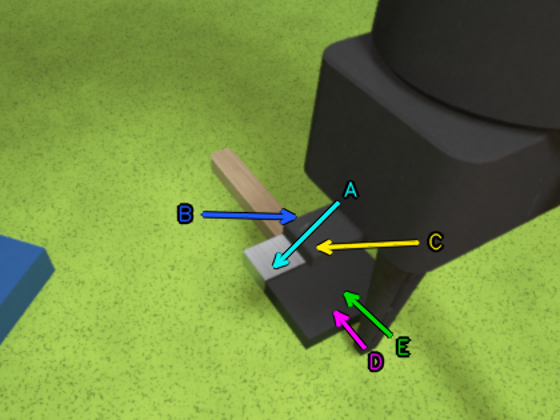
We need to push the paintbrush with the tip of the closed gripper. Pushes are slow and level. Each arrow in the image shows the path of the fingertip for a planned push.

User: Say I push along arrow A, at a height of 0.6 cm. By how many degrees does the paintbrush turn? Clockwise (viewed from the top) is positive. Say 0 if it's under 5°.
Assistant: -13
